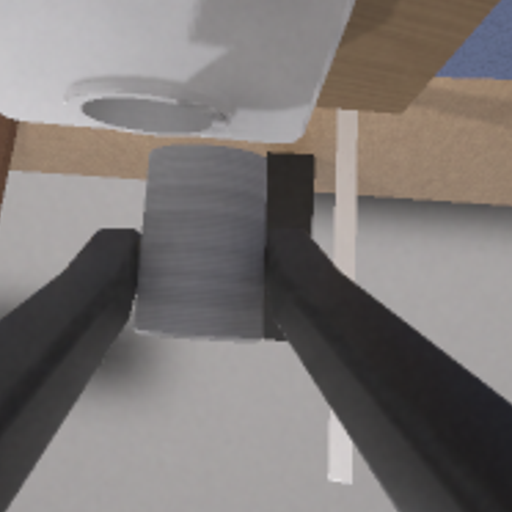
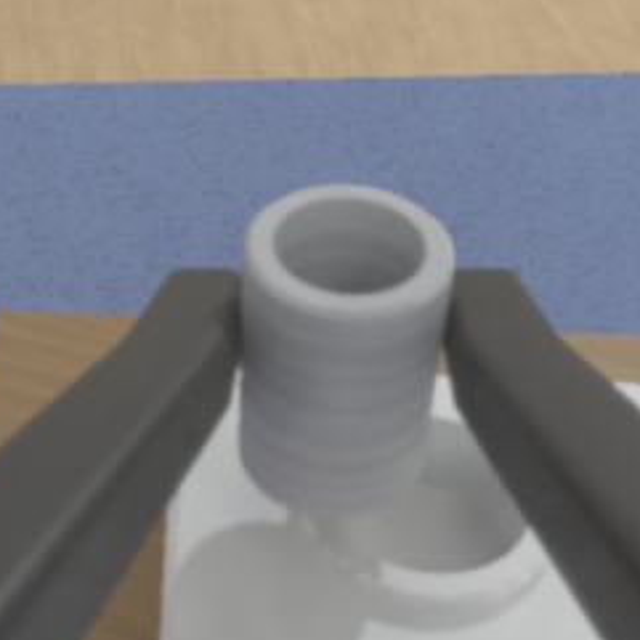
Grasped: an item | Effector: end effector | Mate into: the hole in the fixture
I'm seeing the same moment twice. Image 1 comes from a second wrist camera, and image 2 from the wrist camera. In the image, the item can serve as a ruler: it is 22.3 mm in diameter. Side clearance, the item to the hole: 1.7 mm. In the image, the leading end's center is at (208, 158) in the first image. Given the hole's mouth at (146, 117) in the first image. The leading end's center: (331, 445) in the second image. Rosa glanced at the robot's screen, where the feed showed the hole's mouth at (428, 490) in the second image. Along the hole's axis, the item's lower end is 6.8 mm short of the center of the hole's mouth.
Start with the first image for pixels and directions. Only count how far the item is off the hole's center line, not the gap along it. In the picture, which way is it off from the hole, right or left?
right
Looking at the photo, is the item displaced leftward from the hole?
No
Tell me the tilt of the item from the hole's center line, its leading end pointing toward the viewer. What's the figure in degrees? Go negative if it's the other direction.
-1
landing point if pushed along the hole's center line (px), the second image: (326, 484)
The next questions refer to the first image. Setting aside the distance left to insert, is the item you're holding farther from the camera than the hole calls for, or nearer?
Nearer
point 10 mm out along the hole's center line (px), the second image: (440, 432)
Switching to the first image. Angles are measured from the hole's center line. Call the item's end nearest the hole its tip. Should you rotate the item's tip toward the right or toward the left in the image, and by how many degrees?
Toward the right, 2°
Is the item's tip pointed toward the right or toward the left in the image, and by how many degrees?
Toward the left, 2°
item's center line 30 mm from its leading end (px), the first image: (197, 331)
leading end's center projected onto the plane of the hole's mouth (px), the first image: (211, 123)
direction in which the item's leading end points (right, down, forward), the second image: [-0.07, 0.78, 0.62]
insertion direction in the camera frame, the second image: [-0.10, 0.79, 0.61]
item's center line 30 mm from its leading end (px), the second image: (349, 251)
